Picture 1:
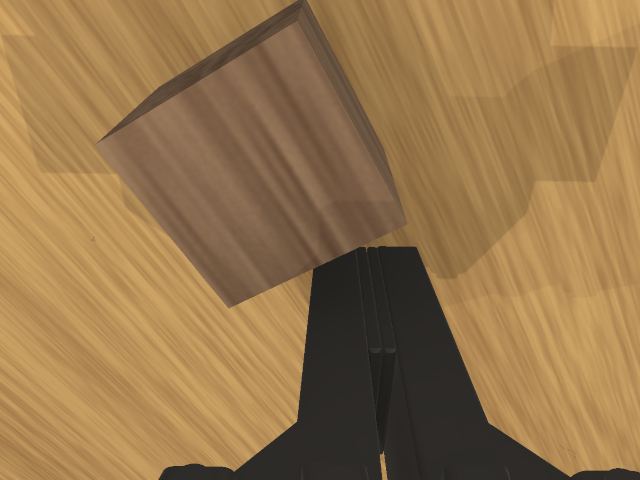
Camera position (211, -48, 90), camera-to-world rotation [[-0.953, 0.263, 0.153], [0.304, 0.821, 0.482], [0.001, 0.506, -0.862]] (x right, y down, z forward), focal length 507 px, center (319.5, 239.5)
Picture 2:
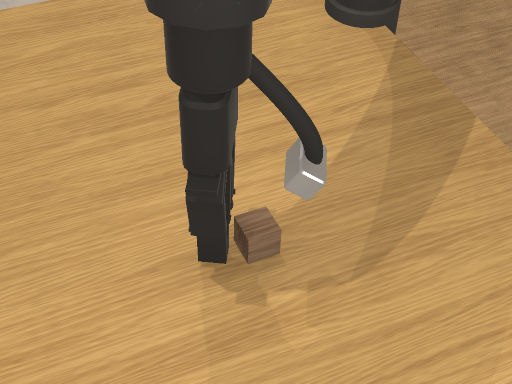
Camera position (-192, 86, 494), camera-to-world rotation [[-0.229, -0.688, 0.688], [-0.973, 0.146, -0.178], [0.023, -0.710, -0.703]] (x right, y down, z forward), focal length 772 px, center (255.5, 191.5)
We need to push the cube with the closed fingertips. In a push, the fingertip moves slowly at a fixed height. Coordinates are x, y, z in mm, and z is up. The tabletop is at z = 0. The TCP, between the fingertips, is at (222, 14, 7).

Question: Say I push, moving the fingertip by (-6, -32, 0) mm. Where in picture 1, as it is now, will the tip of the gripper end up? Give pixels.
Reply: (344, 142)

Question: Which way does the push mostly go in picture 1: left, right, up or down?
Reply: up

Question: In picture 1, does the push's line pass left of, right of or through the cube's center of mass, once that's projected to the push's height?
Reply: Right of it

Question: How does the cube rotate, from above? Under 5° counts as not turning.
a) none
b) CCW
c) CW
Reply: b

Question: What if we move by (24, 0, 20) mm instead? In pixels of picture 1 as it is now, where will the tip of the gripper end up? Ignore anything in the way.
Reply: (238, 396)
